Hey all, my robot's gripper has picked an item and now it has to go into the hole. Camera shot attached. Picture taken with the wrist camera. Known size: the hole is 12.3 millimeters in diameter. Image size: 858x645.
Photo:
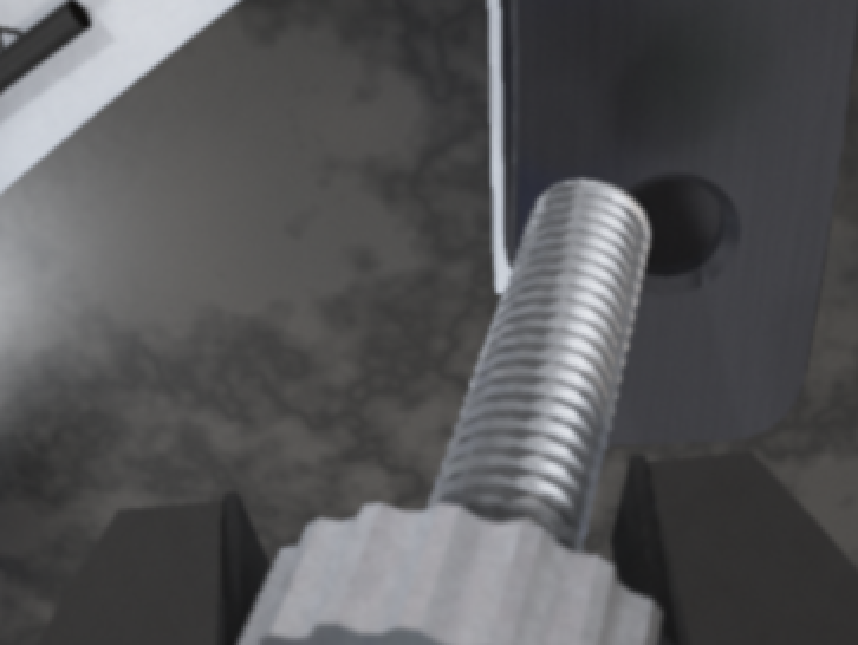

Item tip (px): x=590, y=227
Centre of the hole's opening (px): x=672, y=235
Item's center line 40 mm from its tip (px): x=499, y=547
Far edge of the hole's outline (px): x=683, y=281
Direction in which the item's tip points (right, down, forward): [0.25, -0.70, 0.67]
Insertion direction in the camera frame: [-0.01, -0.63, 0.78]
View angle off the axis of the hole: 31 deg
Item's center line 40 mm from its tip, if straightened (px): x=648, y=510
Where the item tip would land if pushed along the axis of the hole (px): x=578, y=175

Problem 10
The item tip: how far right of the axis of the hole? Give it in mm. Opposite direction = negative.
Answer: -7.8

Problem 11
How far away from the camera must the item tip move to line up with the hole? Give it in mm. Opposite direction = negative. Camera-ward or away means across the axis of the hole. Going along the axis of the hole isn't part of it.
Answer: 10.1

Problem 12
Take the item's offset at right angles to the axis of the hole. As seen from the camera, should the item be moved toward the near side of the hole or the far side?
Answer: far

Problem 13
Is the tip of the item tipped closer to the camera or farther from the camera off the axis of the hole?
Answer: Closer

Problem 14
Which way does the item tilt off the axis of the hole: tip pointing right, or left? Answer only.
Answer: Right
